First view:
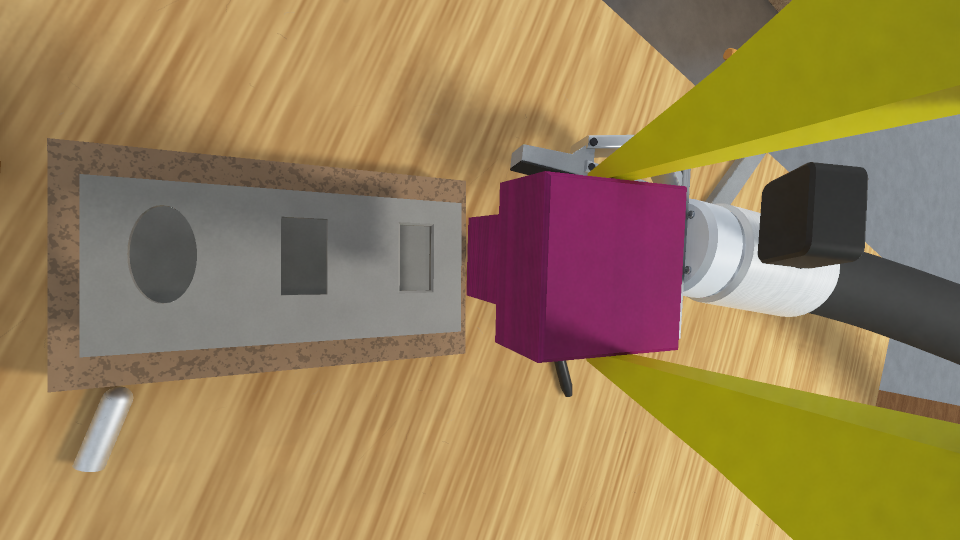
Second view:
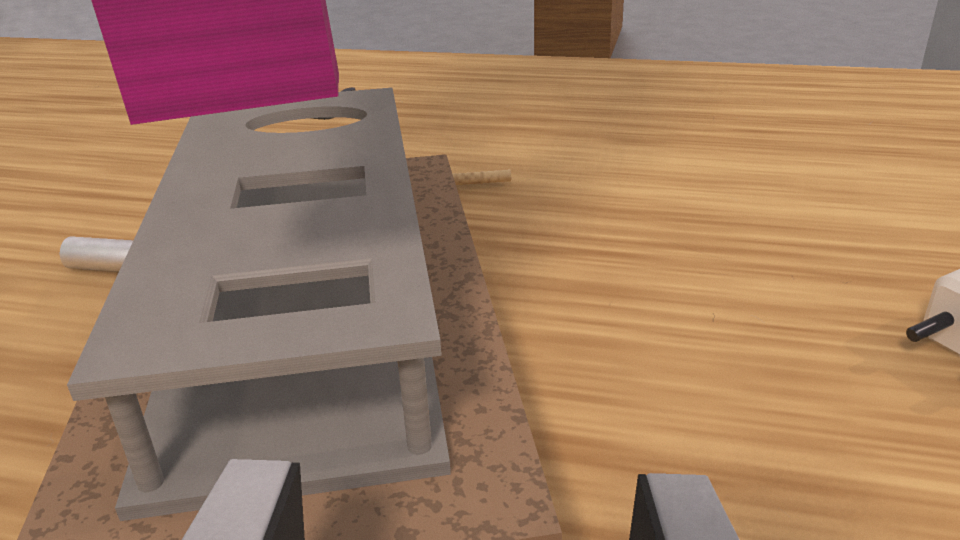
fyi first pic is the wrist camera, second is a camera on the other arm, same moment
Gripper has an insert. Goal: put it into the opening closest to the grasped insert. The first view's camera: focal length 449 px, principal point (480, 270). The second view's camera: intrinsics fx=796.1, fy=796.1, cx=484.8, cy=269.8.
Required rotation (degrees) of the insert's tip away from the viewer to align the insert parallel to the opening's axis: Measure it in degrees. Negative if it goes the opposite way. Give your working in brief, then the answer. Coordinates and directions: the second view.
If it were straight, the insert would be seen about 73° from end-on
It's seen about 77° from end-on
Its tail end leans 77 - 73 = 4° away from the viewer, so its tip points toward the viewer
Answer: 4
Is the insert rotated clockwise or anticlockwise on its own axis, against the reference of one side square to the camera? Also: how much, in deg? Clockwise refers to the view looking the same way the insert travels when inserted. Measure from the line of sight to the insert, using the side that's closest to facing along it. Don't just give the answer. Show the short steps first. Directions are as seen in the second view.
Across its tip, its midline runs from (142, 110) to (338, 84)
Square to the camera, that would run from (139, 115) to (337, 80)
So it's rolled about 10° clockwise
Answer: Clockwise, 10 deg
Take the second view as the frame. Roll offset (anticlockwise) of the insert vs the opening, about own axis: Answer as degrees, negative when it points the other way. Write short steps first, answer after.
Across its tip, its midline runs from (142, 110) to (338, 84)
Matched to the opening, that would run from (142, 110) to (338, 84)
So it's rolled about 0°
Answer: 0
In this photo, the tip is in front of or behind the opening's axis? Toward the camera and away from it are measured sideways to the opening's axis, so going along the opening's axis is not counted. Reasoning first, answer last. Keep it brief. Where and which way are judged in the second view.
The second view: tip at (241, 97), opening at (290, 288)
The first view: tip at (484, 256), opening at (416, 258)
Let g be the gap along the axis, d the offset away from the second view's camera, and s the offset to the right in the second view
s ≈ -2.0 mm
In the second view it looks 31.0 mm out along the axis: 0.86 g + 0.51 d = 31.0
In the first view it looks 27.0 mm out along the axis: 0.33 g - 0.94 d - 0.09 s = 27.0
Solving: g = 43.8 mm, d = -13.1 mm
Answer: In front
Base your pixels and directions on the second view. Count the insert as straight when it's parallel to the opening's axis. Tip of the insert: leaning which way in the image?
Right
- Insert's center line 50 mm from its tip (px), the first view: (554, 263)
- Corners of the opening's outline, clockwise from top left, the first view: (400, 224), (432, 225), (431, 290), (400, 291)
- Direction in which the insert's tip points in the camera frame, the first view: [-0.40, -0.06, 0.91]
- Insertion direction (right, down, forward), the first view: [-0.46, -0.01, 0.89]
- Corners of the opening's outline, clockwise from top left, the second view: (215, 277), (367, 261), (369, 300), (205, 319)
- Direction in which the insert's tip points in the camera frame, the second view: [0.10, 0.88, 0.47]
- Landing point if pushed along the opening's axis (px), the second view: (286, 326)
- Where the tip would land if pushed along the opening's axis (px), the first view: (442, 258)
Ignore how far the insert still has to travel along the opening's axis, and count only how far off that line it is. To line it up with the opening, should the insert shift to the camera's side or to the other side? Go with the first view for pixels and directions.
the camera's side
